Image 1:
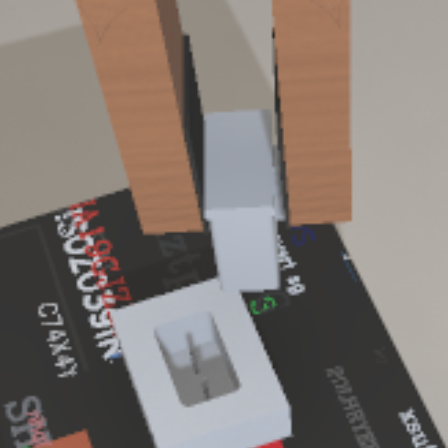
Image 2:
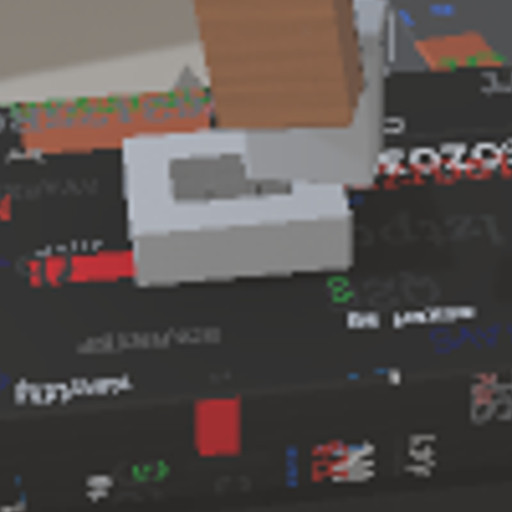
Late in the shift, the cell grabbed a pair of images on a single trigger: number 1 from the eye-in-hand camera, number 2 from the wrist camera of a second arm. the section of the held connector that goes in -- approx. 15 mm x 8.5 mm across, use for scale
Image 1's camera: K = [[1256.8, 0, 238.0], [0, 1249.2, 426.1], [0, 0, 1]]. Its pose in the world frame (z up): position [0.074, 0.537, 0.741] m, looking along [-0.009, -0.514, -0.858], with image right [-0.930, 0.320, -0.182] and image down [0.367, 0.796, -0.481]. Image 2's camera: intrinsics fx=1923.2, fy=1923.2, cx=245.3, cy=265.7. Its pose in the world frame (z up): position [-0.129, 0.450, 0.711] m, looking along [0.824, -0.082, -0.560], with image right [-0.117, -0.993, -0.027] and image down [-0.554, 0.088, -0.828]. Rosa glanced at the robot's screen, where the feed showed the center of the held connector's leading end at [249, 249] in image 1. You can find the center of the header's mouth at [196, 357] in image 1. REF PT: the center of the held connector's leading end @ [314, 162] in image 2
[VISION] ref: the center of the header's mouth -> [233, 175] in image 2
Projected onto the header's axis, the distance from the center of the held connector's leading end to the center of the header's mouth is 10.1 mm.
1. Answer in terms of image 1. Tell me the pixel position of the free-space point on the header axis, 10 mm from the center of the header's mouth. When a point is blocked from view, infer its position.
[188, 318]

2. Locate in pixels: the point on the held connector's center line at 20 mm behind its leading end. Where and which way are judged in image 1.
[238, 159]

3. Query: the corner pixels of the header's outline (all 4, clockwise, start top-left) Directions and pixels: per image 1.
[151, 327], [209, 308], [242, 389], [182, 408]

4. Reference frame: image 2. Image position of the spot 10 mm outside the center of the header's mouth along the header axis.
[231, 110]

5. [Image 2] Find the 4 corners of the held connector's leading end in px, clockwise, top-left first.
[258, 136], [383, 145], [372, 189], [244, 180]

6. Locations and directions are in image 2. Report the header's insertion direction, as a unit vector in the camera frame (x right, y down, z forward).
[0.02, 0.77, 0.64]

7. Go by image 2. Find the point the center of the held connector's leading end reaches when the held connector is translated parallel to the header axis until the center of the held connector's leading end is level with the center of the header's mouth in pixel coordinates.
[313, 230]

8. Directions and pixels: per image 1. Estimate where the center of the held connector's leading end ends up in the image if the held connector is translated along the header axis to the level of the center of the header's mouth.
[254, 291]

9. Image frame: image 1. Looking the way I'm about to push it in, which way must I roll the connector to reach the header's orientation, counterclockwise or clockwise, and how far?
Counterclockwise, 18.4°.

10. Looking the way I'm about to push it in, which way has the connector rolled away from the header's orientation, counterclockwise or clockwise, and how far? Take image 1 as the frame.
Clockwise, 18.4°.

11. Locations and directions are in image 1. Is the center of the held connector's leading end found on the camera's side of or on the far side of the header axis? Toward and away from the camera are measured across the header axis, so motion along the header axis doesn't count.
far side

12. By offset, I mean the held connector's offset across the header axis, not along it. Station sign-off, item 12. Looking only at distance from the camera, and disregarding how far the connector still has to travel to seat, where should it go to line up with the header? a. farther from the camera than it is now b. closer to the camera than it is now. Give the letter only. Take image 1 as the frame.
b

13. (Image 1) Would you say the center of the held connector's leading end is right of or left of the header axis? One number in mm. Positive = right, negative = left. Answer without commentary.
10.2

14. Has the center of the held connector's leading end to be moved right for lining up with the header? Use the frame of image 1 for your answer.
no

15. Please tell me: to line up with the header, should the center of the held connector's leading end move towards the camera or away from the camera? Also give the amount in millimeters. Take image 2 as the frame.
away, 10.9 mm

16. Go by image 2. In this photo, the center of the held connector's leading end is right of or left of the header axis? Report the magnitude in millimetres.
right, 9.8 mm
